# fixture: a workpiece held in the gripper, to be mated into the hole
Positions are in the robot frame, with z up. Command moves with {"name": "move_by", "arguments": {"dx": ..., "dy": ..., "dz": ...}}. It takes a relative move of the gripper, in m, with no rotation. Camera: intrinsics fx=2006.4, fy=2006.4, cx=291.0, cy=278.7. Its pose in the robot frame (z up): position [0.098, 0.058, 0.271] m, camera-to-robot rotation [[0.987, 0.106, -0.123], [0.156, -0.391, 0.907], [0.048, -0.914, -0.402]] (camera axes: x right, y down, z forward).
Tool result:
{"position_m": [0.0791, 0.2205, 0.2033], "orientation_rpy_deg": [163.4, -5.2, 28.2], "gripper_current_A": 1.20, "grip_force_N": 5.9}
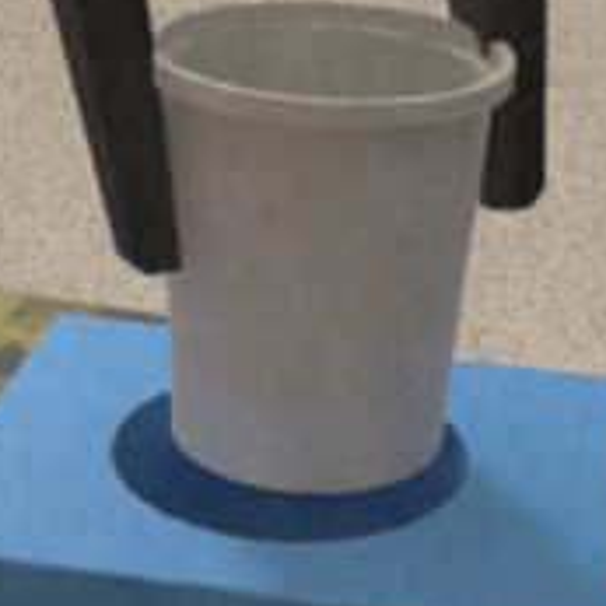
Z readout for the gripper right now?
0.2033
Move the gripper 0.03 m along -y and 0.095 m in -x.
{"name": "move_by", "arguments": {"dx": -0.0950, "dy": -0.0300, "dz": 0.0000}}
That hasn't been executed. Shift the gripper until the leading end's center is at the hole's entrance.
{"name": "move_by", "arguments": {"dx": -0.0011, "dy": -0.0020, "dz": -0.0014}}
